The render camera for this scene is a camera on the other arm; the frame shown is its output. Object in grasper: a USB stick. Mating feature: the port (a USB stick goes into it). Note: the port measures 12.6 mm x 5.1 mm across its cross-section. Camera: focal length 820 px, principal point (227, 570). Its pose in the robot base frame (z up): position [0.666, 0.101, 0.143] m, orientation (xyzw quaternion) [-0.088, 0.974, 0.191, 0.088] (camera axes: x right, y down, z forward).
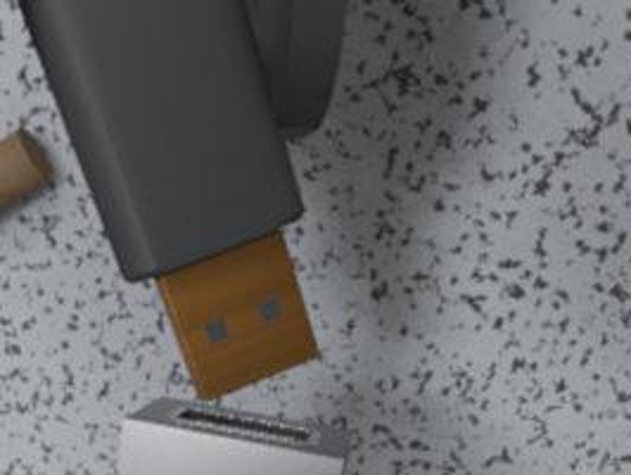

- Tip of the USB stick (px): (258, 378)
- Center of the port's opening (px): (244, 425)
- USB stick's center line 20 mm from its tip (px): (184, 159)
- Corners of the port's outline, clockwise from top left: (174, 418), (187, 408), (312, 431), (306, 442)
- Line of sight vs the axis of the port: 77°
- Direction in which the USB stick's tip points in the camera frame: [0.33, 0.87, 0.37]
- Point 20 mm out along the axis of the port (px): (278, 198)
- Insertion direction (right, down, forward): [-0.14, 0.91, 0.39]
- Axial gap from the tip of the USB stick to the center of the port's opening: 4 mm
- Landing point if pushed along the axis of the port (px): (251, 421)
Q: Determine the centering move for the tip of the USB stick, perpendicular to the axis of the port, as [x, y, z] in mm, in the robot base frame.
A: [0.3, 0.0, 2.2]
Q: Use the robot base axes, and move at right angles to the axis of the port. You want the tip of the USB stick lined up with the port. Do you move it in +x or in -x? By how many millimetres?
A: 0 mm
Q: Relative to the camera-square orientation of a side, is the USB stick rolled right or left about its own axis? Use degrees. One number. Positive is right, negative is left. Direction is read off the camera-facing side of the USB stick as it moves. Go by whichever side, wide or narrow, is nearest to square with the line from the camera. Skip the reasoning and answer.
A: 11
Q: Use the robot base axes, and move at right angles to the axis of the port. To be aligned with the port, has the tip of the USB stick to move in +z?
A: Yes
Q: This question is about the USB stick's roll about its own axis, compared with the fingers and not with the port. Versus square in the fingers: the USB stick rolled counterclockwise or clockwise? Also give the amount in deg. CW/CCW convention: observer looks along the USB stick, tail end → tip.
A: 1° counterclockwise
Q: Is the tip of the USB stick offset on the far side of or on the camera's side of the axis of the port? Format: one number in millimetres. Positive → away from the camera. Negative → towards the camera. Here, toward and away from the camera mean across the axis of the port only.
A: 2
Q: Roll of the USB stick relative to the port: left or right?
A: Right
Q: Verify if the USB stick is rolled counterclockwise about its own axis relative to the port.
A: Yes
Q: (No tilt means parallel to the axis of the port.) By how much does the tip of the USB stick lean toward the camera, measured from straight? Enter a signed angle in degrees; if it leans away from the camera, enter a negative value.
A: -2°
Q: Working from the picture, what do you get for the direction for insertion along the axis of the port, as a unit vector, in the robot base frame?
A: [0.00, 1.00, 0.00]
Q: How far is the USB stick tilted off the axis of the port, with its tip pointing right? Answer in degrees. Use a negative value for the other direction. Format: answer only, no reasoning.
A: 27
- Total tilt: 27°
